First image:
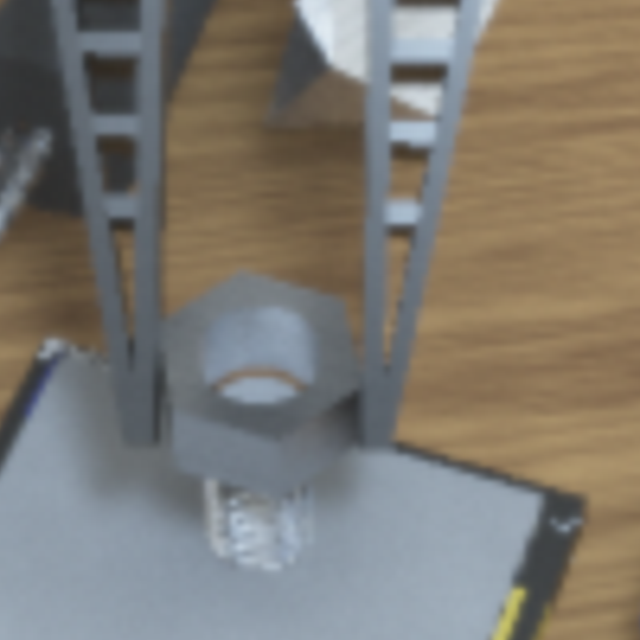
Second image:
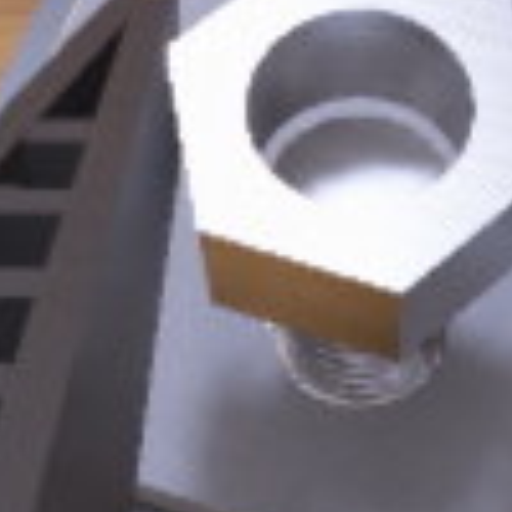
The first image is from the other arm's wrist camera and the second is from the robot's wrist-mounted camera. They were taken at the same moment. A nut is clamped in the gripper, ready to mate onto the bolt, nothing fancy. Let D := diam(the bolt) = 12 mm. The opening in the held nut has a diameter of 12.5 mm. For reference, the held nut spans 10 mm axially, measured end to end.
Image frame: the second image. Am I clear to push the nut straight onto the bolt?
Yes. It's lined up and straight, so push it straight on.
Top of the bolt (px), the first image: (259, 418)
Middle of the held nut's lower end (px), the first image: (259, 414)
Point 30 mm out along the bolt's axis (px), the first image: (259, 228)
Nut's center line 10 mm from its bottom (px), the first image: (259, 354)
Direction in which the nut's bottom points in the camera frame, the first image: [-0.02, 0.61, 0.79]
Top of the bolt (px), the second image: (359, 197)
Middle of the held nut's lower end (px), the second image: (359, 191)
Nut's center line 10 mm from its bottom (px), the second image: (359, 107)
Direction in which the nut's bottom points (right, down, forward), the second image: [0.00, 0.59, 0.80]
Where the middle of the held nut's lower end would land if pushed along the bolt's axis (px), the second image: (359, 197)
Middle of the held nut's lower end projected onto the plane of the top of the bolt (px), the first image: (259, 419)
